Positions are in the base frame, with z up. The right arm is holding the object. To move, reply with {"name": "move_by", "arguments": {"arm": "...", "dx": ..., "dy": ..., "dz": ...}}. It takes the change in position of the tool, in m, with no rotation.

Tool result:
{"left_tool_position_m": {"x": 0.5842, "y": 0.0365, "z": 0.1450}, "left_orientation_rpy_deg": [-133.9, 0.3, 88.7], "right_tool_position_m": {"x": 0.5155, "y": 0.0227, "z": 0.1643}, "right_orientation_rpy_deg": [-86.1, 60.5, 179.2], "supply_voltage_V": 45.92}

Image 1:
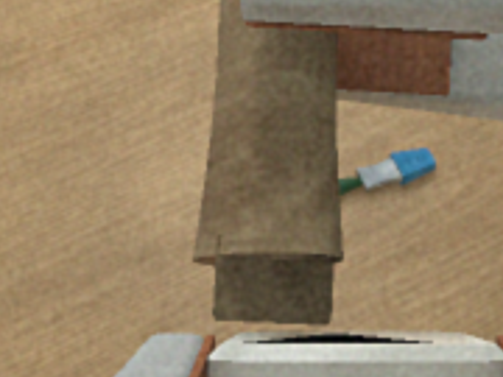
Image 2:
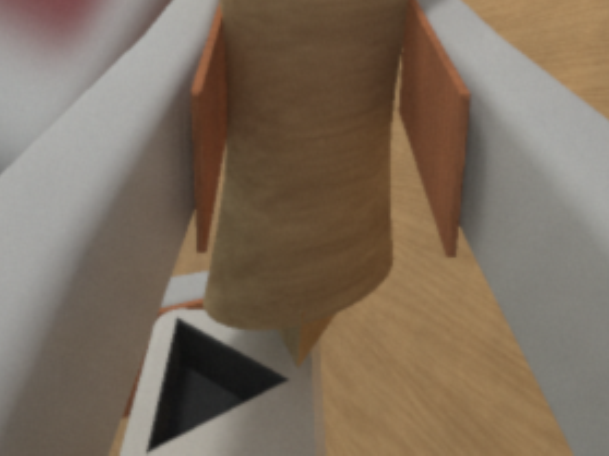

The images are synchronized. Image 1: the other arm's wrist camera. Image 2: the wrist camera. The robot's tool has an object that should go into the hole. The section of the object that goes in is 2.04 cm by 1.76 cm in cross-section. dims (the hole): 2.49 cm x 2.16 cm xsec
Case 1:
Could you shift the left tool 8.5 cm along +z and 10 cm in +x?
{"name": "move_by", "arguments": {"arm": "left", "dx": 0.1000, "dy": 0.0000, "dz": 0.0850}}

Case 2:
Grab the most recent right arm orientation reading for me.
[-86.1, 60.5, 179.2]
